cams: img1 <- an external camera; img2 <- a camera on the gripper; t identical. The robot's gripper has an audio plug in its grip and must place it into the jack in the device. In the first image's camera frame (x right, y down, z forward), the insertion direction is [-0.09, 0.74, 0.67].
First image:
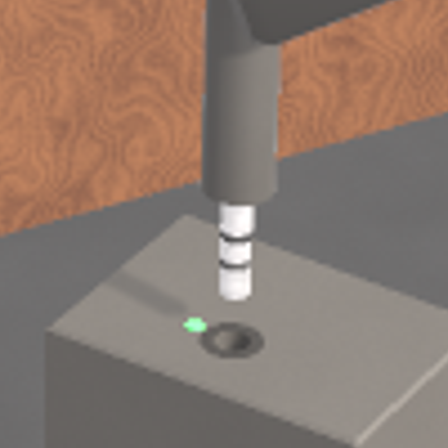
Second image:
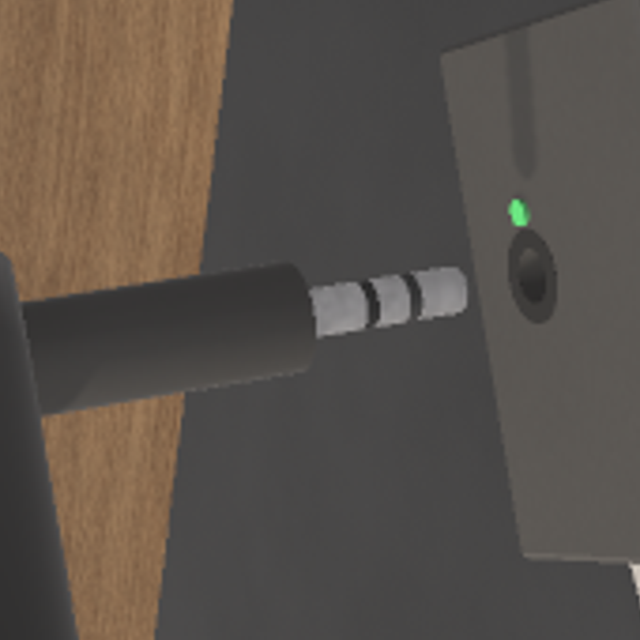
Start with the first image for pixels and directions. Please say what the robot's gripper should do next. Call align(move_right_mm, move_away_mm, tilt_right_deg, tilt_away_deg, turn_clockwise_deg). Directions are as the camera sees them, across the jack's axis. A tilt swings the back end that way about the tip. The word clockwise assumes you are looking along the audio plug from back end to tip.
align(-0.1, -0.1, 0, 0, 0)
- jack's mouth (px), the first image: [231, 341]
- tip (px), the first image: [234, 294]
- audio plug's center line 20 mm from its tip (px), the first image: [239, 139]
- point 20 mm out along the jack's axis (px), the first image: [236, 187]
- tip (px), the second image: [461, 288]
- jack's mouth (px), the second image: [532, 276]
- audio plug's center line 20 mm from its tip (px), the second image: [216, 329]
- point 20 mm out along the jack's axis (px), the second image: [292, 315]
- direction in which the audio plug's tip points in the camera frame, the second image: [0.93, -0.14, 0.33]
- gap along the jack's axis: 6.1 mm
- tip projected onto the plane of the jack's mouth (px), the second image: [533, 276]
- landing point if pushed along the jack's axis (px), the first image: [232, 340]
